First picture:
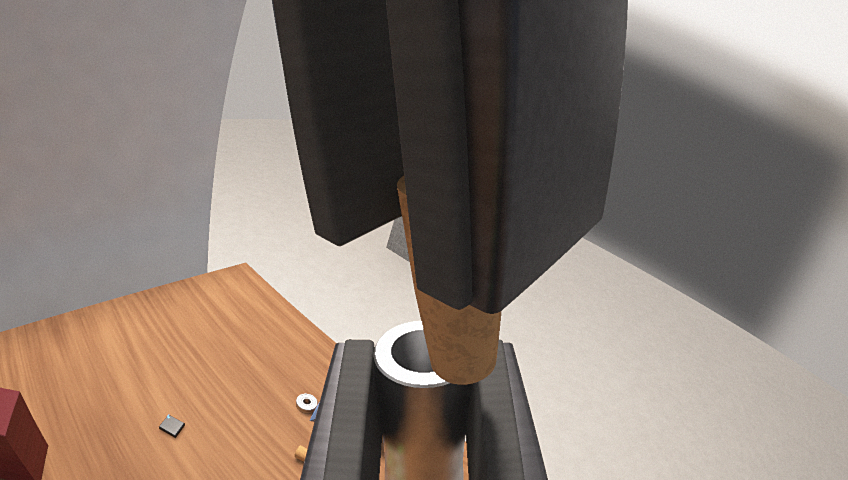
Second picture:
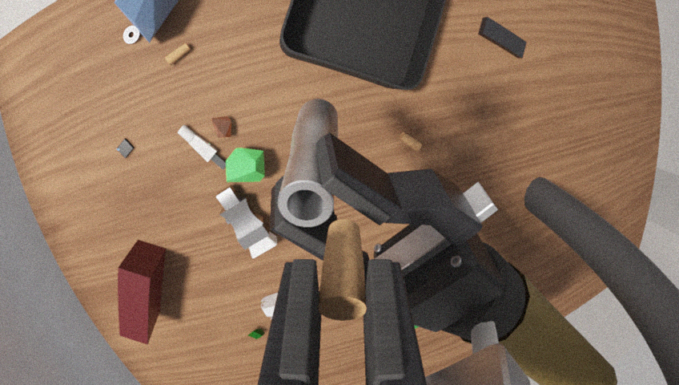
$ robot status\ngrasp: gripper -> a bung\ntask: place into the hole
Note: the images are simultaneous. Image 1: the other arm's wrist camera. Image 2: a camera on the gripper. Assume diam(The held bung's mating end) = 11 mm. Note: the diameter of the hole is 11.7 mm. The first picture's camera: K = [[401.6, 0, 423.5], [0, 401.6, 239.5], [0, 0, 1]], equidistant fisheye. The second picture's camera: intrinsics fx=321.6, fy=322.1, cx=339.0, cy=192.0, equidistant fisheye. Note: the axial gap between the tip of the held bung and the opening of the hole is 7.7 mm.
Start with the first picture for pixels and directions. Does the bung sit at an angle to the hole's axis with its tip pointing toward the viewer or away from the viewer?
Away

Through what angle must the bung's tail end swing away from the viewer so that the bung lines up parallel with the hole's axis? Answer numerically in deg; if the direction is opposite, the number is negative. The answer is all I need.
+3

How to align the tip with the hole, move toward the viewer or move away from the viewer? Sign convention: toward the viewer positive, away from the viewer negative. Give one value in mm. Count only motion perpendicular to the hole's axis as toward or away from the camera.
-11

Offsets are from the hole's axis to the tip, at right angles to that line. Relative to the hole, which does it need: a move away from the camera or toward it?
away

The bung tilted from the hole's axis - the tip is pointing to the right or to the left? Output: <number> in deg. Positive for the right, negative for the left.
+6

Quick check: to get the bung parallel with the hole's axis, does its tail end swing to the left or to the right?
Right

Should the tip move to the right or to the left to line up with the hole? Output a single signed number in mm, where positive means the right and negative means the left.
-6
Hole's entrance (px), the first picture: (424, 349)
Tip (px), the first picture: (463, 360)
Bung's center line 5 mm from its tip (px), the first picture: (462, 334)
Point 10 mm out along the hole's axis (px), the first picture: (424, 303)
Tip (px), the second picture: (344, 230)
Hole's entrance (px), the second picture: (305, 205)
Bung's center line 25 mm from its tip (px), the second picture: (342, 303)
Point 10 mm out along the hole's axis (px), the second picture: (302, 225)
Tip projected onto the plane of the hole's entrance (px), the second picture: (343, 215)
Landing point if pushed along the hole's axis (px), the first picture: (460, 395)
